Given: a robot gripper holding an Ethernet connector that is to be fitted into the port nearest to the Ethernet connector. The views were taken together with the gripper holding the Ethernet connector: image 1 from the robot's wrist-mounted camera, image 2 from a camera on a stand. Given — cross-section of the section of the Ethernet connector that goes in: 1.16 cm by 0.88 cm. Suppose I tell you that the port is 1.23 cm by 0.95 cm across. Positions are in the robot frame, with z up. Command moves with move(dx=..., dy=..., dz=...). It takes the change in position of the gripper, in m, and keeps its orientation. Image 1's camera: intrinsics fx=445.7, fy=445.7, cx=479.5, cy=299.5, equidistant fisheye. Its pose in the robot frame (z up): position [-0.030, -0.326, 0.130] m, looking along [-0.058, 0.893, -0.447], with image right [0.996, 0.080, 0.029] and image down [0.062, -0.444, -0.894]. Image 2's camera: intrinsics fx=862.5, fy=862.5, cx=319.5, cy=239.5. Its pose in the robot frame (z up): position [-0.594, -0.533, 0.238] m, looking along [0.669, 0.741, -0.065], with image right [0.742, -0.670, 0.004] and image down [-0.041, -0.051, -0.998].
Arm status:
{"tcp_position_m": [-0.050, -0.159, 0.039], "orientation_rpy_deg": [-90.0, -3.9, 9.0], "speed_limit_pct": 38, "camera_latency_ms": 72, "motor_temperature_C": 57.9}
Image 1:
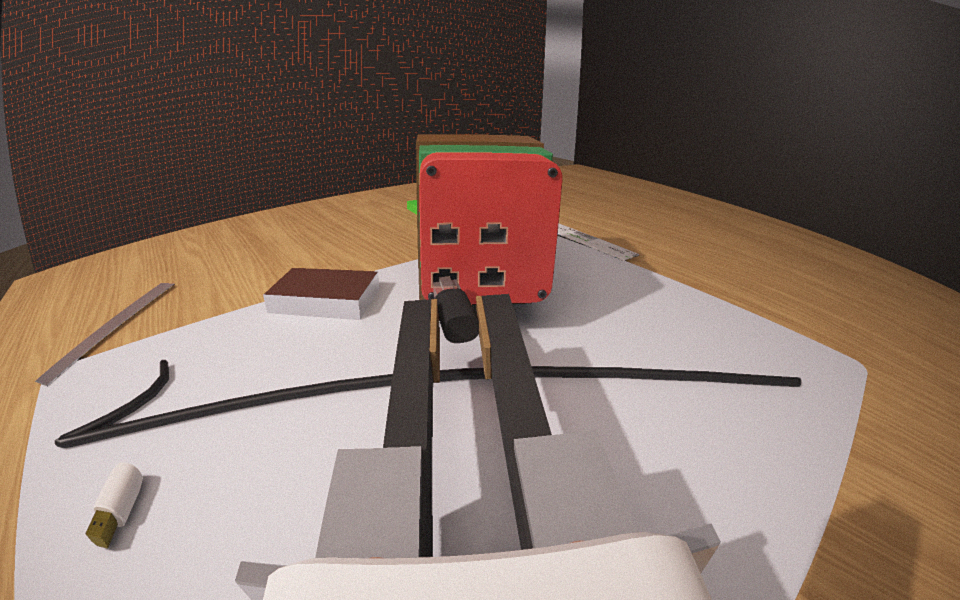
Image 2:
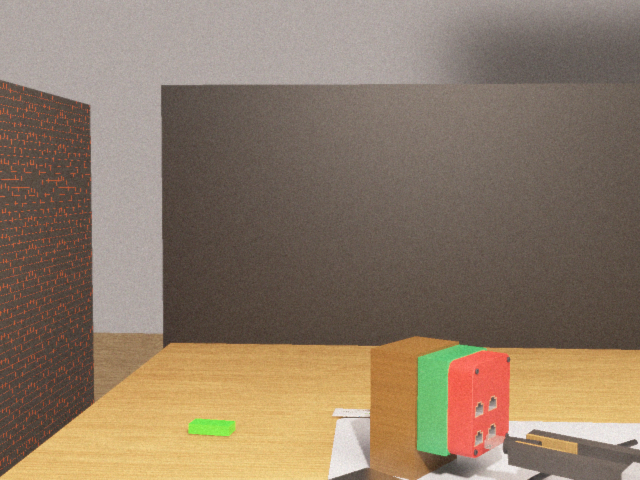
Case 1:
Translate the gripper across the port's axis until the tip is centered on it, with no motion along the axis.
move(dx=0.000, dy=0.000, dz=0.001)
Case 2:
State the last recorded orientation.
[-90.0, -3.9, 9.0]
